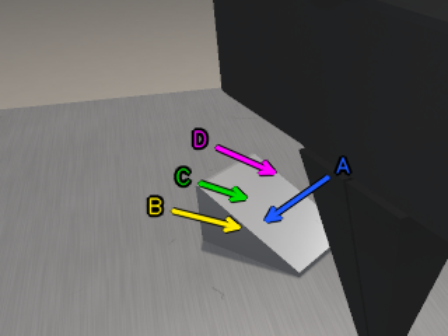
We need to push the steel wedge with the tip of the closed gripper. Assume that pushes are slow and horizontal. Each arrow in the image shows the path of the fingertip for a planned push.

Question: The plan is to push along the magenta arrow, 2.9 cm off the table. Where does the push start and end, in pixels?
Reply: From (217, 147) to (272, 172)

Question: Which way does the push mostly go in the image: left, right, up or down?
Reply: right

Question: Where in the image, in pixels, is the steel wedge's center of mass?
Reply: (261, 215)

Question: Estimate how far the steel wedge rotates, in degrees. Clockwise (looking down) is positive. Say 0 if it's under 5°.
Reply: 30
